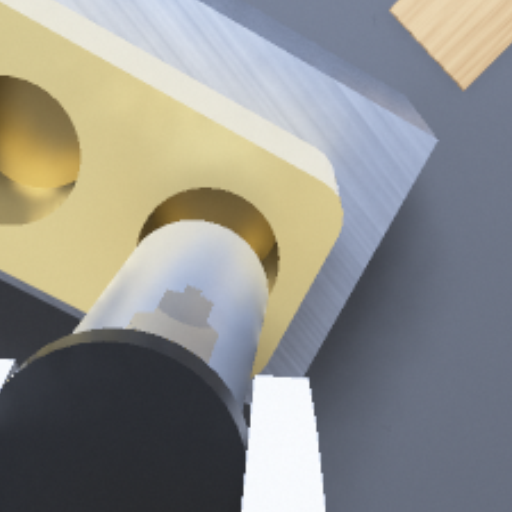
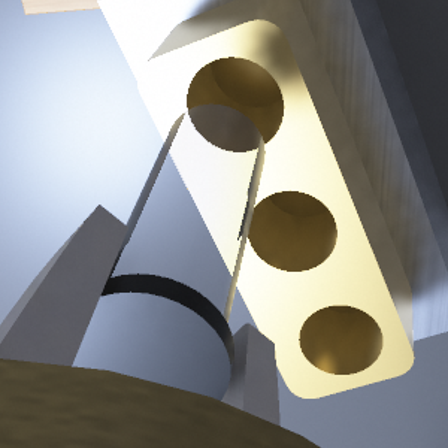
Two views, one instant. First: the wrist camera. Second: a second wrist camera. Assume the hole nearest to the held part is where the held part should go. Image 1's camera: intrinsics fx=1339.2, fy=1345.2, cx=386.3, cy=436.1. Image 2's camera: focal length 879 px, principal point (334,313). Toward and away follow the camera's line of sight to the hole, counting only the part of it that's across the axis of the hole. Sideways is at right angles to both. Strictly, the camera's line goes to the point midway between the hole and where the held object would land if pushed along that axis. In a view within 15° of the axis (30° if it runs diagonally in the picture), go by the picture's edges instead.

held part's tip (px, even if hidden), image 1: (196,291)
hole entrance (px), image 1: (207,259)
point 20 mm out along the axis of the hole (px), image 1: (202,286)
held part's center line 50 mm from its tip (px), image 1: (155,380)
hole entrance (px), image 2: (235,106)
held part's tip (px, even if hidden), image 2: (216,149)
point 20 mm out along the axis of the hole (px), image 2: (223,133)
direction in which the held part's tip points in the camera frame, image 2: [0.03, -0.58, 0.82]
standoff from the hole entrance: 27.7 mm
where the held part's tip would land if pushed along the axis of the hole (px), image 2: (234,110)
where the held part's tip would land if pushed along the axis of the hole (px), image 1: (204,253)
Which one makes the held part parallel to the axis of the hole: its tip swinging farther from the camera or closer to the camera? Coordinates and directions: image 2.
farther
